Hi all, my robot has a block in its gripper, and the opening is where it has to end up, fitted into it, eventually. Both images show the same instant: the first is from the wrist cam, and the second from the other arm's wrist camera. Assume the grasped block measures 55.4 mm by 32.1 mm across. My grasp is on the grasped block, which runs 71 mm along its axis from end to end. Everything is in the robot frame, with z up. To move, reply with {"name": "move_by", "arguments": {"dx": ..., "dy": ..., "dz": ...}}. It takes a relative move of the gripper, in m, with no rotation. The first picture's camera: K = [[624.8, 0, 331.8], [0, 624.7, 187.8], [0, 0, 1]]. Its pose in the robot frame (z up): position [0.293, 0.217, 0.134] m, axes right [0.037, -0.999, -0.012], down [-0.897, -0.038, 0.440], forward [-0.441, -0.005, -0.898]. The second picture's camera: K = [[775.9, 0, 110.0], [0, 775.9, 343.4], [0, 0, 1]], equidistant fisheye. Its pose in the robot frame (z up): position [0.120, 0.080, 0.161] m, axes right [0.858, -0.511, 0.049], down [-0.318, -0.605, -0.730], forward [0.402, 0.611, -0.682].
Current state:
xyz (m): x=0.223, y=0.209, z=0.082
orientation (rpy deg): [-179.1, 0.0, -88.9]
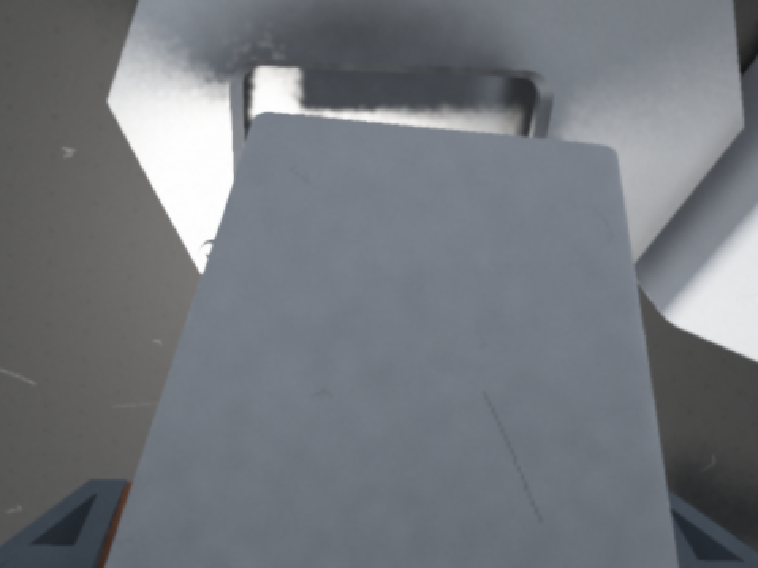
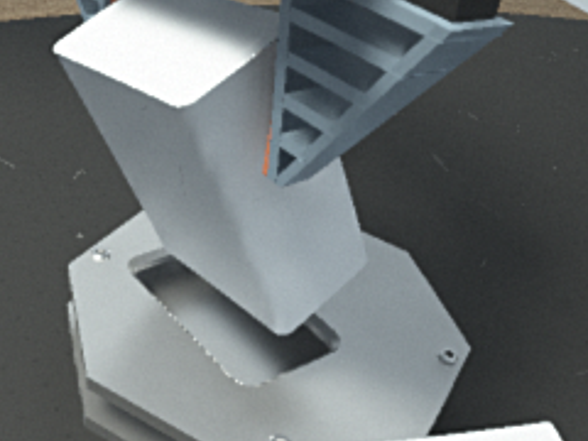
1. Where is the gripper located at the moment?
x=0.223, y=0.209, z=0.082
